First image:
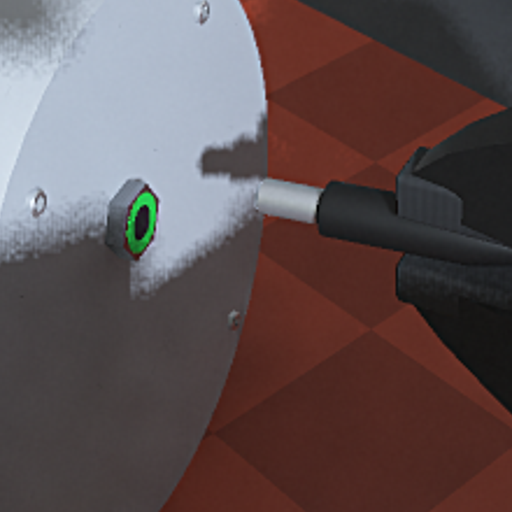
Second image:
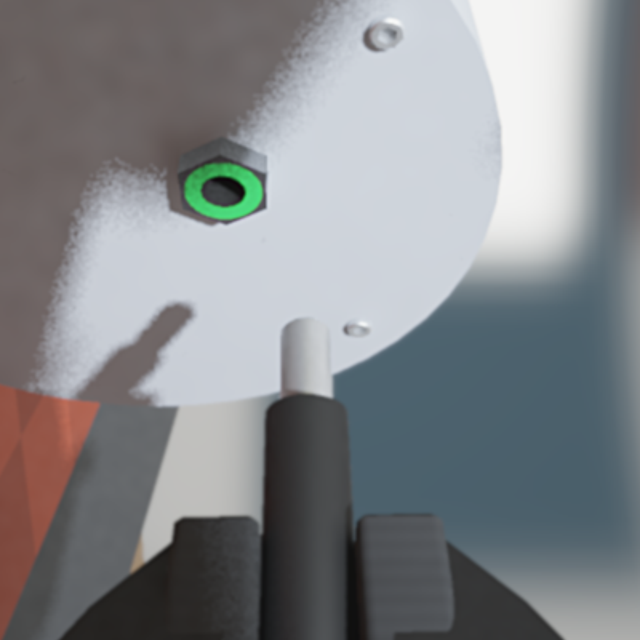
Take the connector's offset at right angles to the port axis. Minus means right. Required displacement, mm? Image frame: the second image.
10 mm
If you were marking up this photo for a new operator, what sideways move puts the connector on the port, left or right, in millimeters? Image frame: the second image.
Left, 10 mm
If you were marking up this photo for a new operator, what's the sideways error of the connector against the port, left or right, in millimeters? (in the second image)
Right, 10 mm
